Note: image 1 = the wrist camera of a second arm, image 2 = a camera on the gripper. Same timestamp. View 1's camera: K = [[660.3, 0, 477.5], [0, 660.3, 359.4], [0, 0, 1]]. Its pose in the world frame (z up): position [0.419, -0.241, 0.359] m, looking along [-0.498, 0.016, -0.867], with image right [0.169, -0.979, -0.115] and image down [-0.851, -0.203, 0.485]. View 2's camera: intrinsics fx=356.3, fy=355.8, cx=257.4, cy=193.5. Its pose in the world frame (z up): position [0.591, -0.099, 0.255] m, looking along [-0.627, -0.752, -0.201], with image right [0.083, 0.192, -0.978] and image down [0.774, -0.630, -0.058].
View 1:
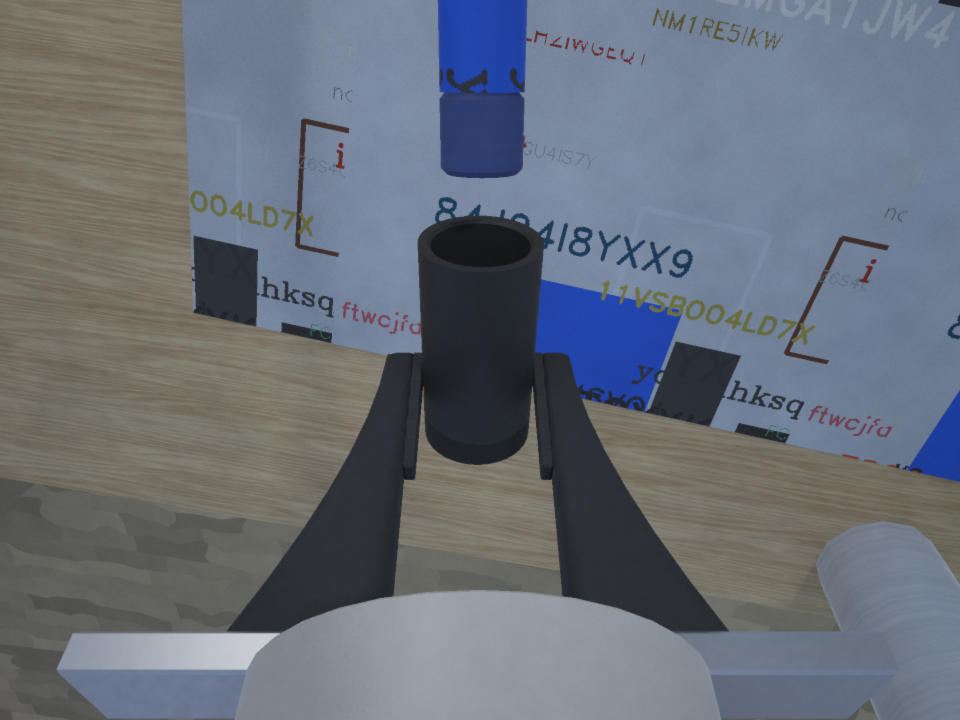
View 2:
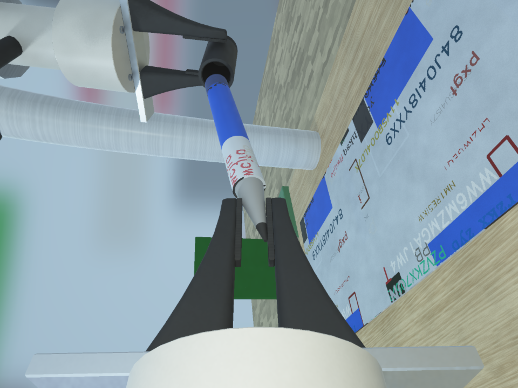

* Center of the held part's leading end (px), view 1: (481, 173)
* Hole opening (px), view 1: (480, 241)
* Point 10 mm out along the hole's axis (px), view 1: (481, 191)
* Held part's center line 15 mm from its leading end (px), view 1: (482, 83)
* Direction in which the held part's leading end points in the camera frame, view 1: [0.00, 0.92, 0.39]
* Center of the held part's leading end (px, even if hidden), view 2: (216, 84)
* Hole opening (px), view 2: (216, 76)
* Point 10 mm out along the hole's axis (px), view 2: (214, 82)
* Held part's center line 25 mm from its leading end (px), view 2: (221, 102)
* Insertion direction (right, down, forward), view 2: [0.01, -0.67, 0.74]
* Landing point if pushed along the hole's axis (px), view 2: (217, 76)
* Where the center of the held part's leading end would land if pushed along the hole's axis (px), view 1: (480, 238)
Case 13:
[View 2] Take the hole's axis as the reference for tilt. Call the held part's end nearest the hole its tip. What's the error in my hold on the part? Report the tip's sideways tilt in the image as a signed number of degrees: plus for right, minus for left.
-13°
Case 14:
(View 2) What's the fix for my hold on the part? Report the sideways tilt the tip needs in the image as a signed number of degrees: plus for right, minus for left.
13°
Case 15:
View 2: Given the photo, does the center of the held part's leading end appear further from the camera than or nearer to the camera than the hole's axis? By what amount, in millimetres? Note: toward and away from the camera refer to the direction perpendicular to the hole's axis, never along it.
0.4 mm nearer
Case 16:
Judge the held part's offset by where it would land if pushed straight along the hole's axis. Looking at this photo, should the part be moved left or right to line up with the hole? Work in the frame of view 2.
It should be moved left.
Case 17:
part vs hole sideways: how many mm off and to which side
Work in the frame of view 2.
1.1 mm, right
